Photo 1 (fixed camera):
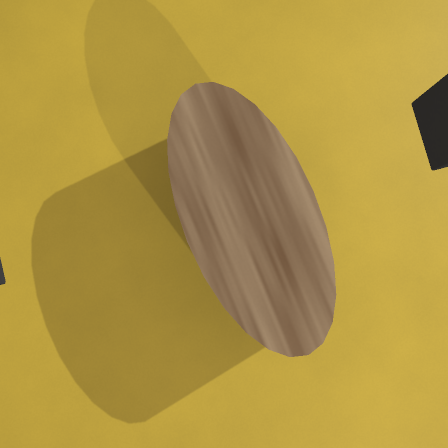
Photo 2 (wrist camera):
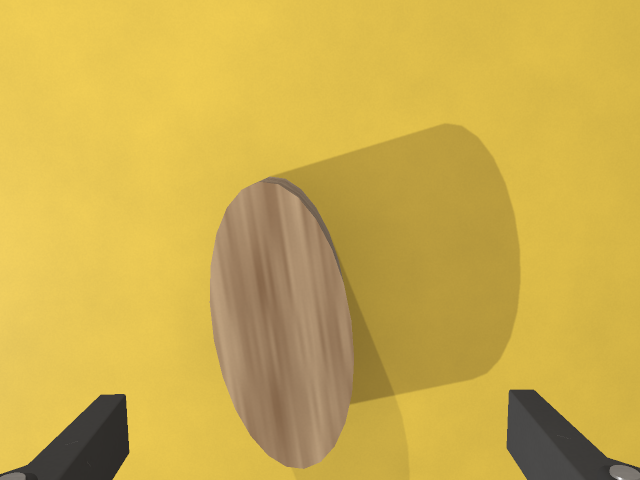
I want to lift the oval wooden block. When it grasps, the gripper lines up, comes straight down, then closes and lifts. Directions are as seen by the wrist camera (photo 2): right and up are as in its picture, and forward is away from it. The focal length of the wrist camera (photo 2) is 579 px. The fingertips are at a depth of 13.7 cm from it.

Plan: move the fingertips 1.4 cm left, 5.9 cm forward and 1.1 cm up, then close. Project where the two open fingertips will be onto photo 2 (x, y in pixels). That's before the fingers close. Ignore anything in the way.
[145, 335] and [411, 332]

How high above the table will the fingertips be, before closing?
4.9 cm

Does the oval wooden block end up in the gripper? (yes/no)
no

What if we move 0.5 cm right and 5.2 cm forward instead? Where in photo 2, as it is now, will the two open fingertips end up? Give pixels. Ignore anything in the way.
[196, 373] and [471, 370]

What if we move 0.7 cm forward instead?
[137, 415] and [498, 411]

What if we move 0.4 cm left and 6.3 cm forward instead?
[177, 366] and [437, 363]
